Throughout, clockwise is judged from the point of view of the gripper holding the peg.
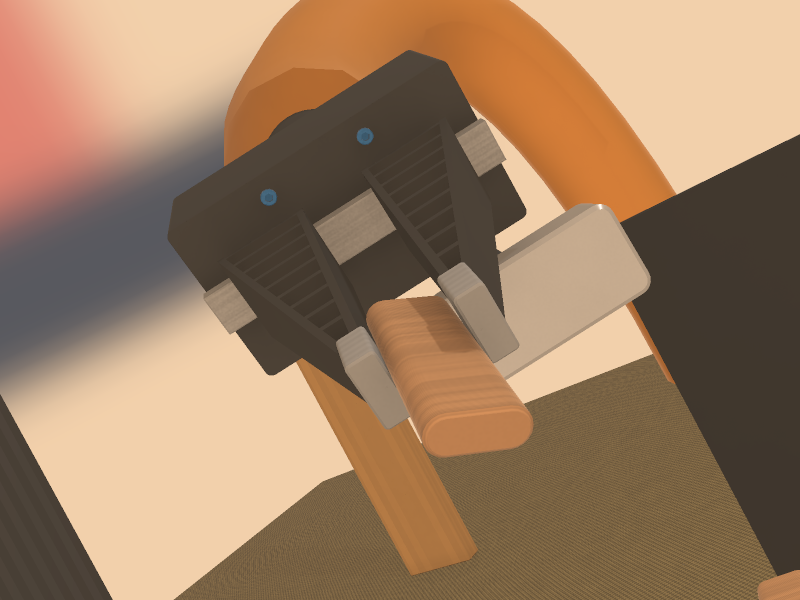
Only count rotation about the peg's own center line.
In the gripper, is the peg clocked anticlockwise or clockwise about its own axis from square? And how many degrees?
28.9 deg anticlockwise
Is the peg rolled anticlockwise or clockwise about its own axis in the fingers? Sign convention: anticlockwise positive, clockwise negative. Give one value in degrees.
+28.9
